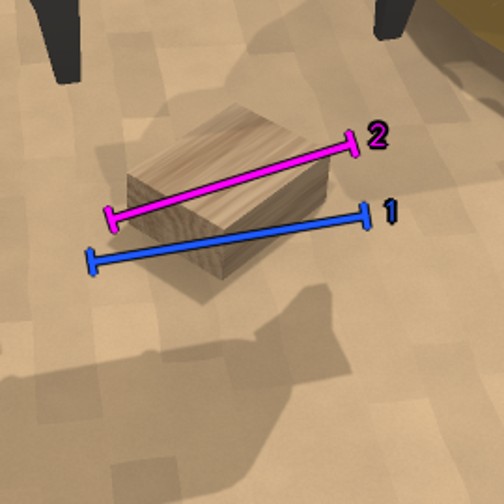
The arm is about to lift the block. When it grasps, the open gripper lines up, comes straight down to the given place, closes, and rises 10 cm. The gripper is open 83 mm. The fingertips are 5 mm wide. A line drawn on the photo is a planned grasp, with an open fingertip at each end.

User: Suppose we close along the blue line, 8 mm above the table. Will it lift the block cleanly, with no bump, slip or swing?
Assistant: No.
